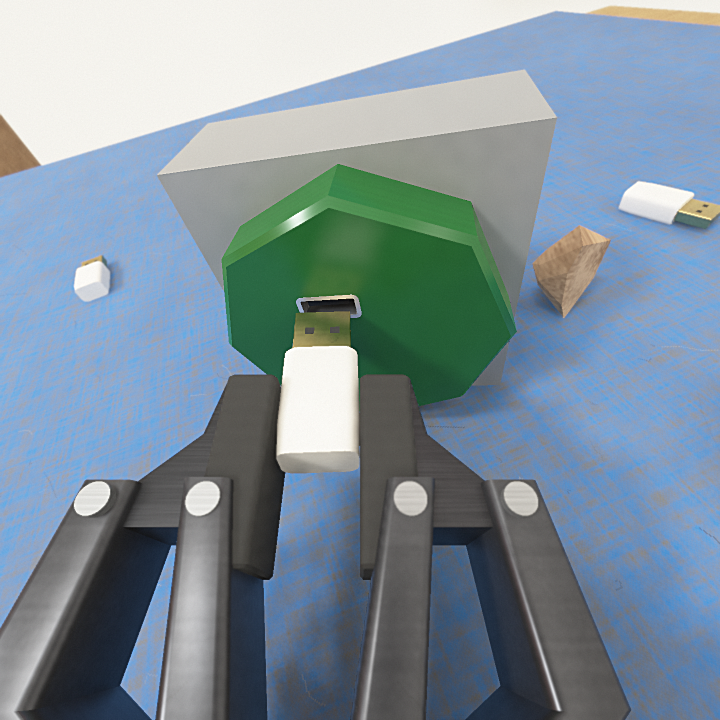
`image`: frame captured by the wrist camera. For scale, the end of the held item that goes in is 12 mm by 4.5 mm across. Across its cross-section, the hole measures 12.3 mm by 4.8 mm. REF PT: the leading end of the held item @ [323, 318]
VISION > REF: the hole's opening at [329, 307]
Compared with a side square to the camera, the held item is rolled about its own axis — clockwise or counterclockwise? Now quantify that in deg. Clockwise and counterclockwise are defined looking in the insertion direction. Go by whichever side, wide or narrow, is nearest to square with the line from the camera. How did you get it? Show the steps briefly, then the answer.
Across its tip, its midline runs from [297, 319] to [350, 317]
Square to the camera, that would run from [296, 317] to [350, 319]
So it's rolled about 6° counterclockwise
=> 6° counterclockwise
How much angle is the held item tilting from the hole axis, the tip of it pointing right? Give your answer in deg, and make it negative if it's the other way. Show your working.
Tip at [323, 318]
30 mm back along its center line: [319, 441]
If it were straight, that would be at [295, 439]
The difference has a component of 24.1 px right
At about 5.77 px/mm, that's 24.1 / 5.77 = 4.2 mm
Its back end leans asin(4.2 / 30) = 8° that way, so its tip points left
=> -8
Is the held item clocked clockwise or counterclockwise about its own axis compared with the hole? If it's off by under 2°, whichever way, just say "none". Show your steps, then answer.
Across its tip, its midline runs from [297, 319] to [350, 317]
Matched to the hole, that would run from [297, 322] to [349, 314]
So it's rolled about 10° clockwise
=> Clockwise
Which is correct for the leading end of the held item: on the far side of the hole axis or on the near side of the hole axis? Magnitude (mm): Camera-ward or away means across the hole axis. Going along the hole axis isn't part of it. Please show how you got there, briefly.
Tip at [323, 318], hole at [329, 307]
Gap along the axis ≈ 2.1 mm
Pushed straight in, it lands at [325, 312]
Its miss has a component of 4.9 px to the far side
Scale that way ≈ 3.16 px/mm
Offset = 4.9 / 3.16 = 1.6 mm
=> 1.6 mm to the far side
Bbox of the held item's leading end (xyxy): [295, 310, 350, 326]
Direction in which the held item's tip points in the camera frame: [-0.04, -0.79, 0.62]
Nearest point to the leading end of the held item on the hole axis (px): [327, 314]
